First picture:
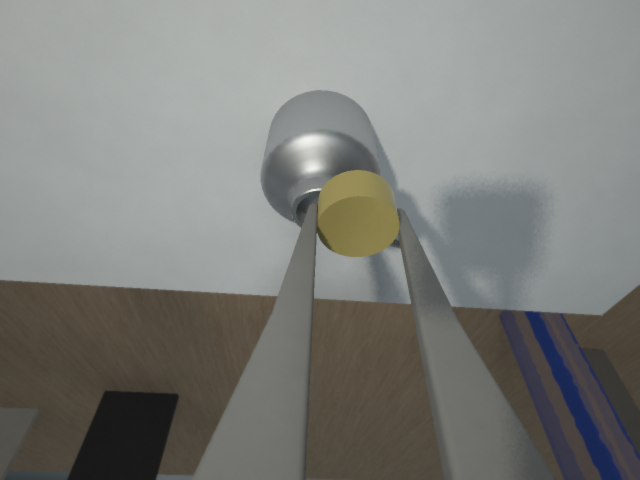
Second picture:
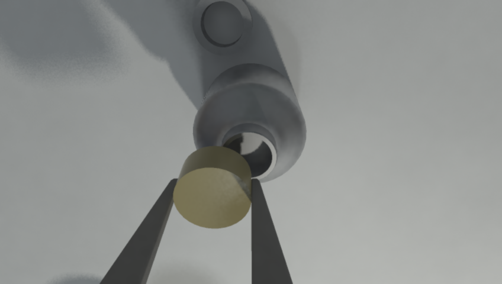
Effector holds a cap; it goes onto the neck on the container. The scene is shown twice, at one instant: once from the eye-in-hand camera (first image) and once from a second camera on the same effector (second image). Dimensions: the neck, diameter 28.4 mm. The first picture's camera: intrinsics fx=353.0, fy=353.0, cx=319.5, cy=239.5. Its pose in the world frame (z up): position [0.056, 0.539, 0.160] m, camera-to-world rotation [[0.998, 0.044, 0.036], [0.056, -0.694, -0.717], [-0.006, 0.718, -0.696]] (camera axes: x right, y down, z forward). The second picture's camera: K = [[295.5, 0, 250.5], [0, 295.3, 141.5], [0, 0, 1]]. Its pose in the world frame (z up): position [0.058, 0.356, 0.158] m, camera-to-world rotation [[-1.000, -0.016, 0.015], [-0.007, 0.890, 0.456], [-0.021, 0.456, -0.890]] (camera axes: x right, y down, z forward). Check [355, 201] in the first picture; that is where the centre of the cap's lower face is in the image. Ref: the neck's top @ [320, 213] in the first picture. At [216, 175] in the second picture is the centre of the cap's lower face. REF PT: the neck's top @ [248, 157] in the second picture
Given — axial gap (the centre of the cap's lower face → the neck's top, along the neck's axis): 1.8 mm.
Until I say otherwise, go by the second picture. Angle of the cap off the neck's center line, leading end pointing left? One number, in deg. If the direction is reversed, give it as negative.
+1
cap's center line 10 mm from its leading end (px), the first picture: [356, 216]
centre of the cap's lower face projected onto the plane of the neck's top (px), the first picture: [355, 199]

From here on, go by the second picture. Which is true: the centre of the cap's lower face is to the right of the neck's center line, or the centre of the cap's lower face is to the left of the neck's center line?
left

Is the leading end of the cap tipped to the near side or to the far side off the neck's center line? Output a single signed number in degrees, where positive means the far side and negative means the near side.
-2
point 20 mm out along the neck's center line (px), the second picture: [246, 181]
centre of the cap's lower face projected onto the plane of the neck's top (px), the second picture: [217, 173]

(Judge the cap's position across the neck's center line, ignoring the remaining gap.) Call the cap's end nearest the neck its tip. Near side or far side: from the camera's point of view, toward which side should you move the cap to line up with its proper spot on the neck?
Near side

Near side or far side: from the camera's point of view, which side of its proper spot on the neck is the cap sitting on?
Far side
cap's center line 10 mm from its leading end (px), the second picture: [214, 188]
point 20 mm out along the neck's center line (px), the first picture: [320, 243]

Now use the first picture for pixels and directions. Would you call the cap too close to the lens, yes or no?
Yes

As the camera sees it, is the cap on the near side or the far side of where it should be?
the near side
